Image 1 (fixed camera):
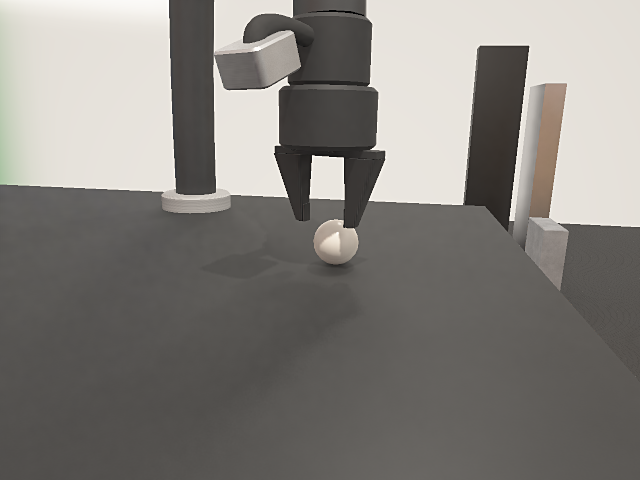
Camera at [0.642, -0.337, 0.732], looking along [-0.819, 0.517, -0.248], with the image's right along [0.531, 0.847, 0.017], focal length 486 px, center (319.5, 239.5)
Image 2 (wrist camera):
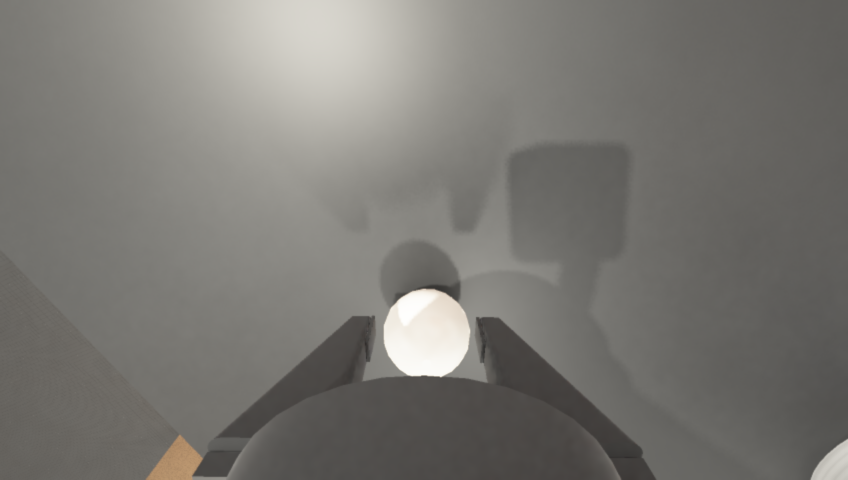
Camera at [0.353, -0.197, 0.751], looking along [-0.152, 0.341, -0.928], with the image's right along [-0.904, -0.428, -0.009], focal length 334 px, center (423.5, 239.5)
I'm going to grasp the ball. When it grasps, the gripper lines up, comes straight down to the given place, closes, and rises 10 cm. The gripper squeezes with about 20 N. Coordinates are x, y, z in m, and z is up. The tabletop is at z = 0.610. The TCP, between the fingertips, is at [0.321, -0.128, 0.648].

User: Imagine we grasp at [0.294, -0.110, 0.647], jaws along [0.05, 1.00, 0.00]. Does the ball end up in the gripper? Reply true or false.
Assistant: false
